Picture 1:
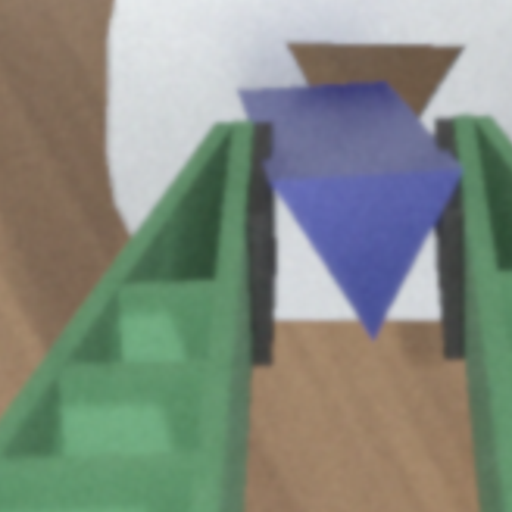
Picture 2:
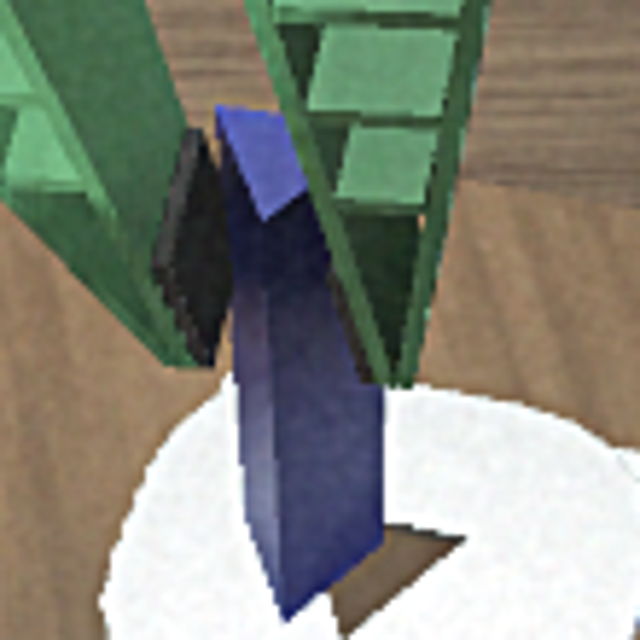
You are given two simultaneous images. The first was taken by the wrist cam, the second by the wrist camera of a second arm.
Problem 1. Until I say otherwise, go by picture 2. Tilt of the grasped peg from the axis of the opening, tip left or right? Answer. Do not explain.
Left

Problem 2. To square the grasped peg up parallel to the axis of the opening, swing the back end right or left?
Left

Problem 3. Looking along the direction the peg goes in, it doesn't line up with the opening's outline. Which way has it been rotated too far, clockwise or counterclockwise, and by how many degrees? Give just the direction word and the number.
counterclockwise 4

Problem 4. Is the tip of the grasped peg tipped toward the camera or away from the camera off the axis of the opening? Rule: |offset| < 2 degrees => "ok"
Toward

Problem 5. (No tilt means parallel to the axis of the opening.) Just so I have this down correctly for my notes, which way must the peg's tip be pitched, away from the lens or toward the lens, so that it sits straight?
Away

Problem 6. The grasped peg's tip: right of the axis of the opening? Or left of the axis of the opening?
Left

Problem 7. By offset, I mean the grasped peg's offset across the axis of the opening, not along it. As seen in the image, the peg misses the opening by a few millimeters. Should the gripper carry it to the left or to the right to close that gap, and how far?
To the right, 6.4 mm

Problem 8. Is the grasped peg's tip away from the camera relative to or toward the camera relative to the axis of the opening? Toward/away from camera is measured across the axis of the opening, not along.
Toward
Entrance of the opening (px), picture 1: [374, 95]
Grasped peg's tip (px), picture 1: [313, 128]
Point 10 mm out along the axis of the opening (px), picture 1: [385, 121]
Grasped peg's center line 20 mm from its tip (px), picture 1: [332, 164]
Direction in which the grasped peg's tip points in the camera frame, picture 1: [-0.16, -0.05, 0.99]
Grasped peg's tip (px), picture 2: [303, 562]
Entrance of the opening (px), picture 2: [370, 560]
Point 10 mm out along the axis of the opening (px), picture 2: [366, 496]
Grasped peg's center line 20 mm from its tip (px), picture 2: [298, 413]
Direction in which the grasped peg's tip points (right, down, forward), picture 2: [0.05, 0.53, 0.85]
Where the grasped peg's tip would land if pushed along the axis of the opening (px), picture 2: [304, 571]
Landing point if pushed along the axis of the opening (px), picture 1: [312, 124]

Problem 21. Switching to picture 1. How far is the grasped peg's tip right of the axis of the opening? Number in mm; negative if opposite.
-5.9

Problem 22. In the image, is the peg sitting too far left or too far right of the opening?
Left
